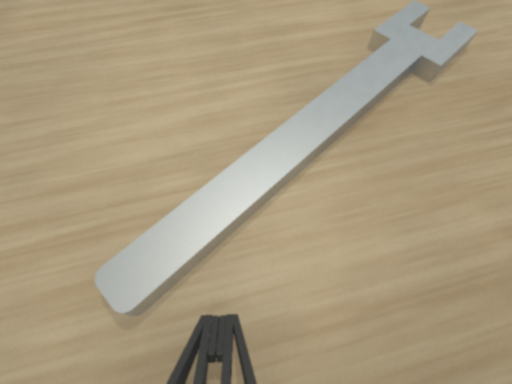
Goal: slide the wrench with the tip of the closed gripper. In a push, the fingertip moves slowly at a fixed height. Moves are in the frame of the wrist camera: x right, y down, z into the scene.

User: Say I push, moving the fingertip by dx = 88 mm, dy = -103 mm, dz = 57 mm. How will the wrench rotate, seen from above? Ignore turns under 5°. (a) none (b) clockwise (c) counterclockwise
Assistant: a

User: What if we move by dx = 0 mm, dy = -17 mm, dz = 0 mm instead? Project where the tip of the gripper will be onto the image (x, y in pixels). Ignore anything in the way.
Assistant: (219, 266)
